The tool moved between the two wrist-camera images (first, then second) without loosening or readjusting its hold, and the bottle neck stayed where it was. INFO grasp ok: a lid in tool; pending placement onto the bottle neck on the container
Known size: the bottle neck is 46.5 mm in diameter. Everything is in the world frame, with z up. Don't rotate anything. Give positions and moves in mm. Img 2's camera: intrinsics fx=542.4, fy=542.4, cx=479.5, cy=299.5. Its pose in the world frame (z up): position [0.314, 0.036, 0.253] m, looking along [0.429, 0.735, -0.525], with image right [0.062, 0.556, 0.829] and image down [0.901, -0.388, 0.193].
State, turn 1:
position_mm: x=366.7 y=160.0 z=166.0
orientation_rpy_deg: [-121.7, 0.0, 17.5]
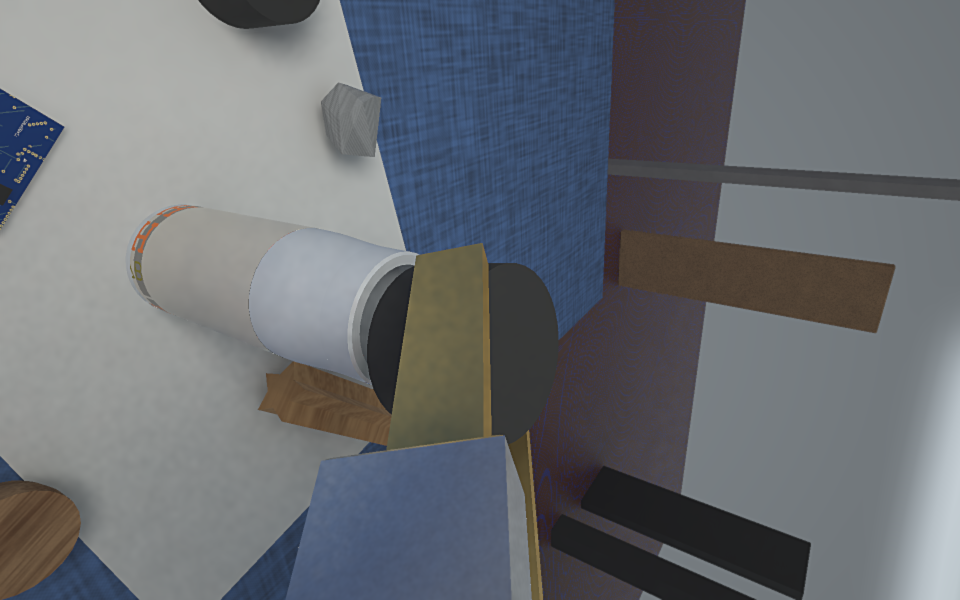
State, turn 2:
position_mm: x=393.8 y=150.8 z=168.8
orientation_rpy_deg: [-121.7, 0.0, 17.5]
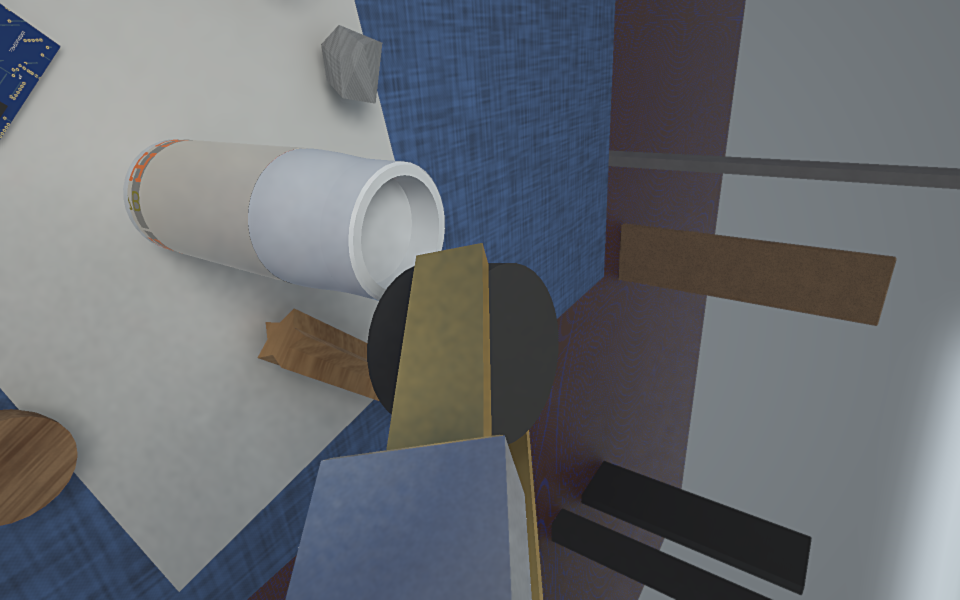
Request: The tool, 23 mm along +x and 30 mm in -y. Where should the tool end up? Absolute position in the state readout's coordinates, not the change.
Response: x=416.8 y=120.8 z=168.8
